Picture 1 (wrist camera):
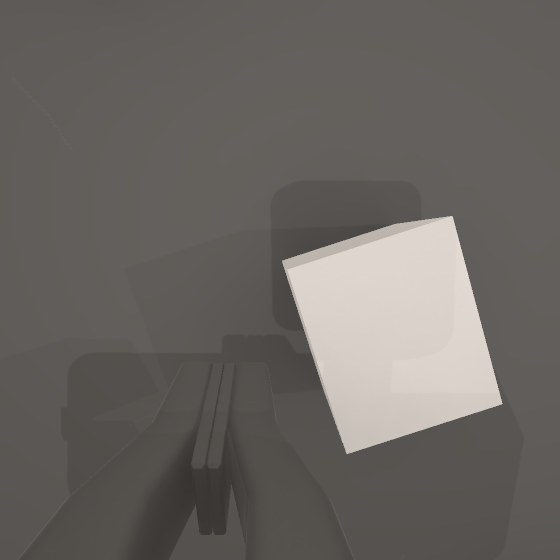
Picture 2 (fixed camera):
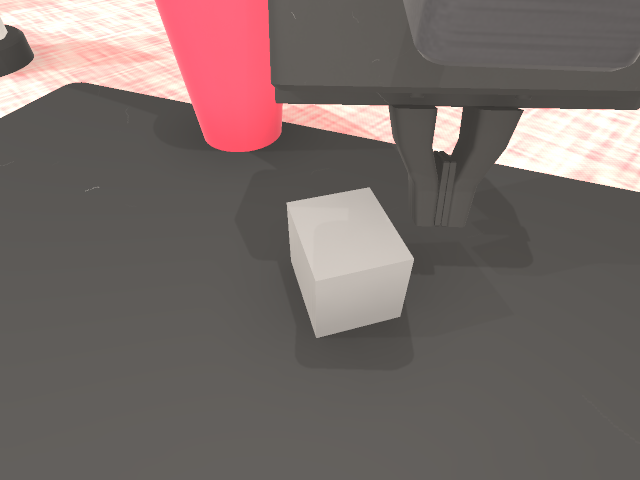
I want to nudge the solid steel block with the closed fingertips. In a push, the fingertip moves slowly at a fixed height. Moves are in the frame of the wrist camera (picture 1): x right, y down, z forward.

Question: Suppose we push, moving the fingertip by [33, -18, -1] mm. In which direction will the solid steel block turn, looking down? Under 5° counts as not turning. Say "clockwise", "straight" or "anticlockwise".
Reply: clockwise
